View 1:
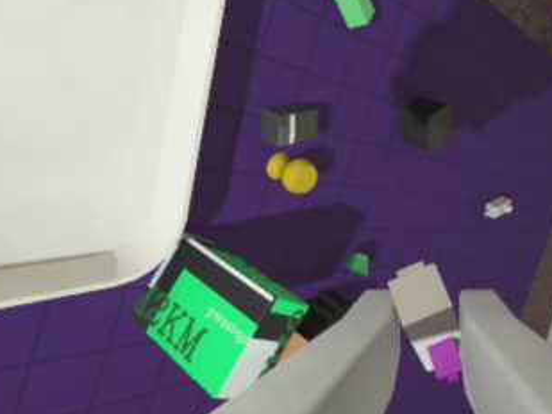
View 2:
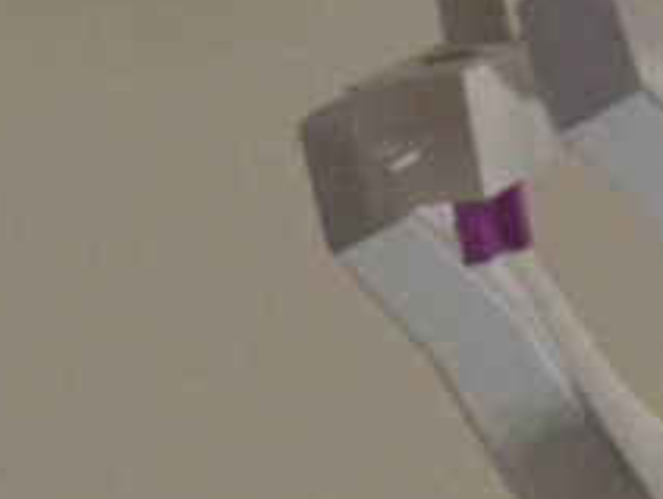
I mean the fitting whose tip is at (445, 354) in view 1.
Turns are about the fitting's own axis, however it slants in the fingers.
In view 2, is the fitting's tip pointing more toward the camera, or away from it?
Toward
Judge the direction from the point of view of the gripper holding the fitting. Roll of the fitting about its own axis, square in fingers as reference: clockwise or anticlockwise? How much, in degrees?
Anticlockwise, 20 degrees
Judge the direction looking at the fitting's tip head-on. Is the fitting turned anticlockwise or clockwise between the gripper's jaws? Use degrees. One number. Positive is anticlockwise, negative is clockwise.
-20
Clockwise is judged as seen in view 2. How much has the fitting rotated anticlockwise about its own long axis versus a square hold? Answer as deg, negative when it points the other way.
-20
